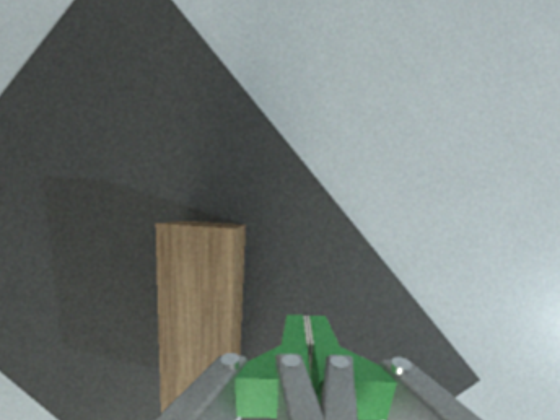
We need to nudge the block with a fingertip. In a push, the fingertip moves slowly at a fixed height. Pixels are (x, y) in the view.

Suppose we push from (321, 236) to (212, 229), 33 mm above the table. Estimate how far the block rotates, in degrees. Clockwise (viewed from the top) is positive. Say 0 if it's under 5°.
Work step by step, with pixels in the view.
In the view, it goes mostly left.
The center of mass is at (205, 316). Projected to the push's height, it's at (203, 320).
The push's line passes above the center of mass.
Pushing left, above the center of mass, turns it counterclockwise.
Answer: -26
